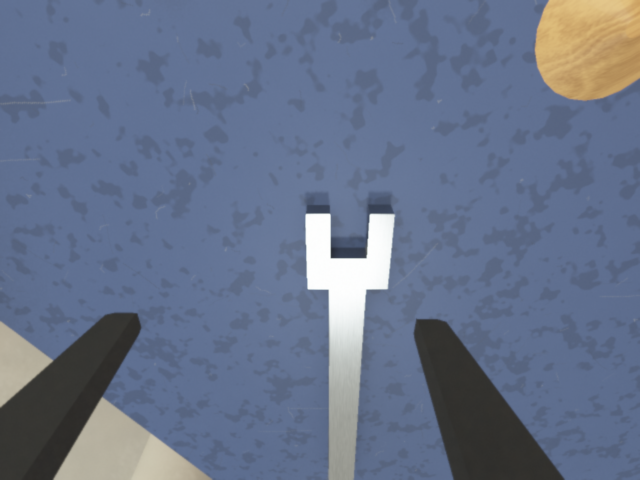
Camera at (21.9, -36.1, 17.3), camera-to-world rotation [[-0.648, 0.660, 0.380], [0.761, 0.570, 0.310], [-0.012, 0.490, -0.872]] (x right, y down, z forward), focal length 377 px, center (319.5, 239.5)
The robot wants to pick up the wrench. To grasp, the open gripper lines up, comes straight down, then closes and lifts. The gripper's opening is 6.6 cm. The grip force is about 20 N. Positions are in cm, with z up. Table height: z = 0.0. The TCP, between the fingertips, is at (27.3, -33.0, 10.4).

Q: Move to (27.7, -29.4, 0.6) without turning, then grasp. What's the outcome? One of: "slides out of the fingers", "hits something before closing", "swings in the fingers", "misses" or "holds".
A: swings in the fingers
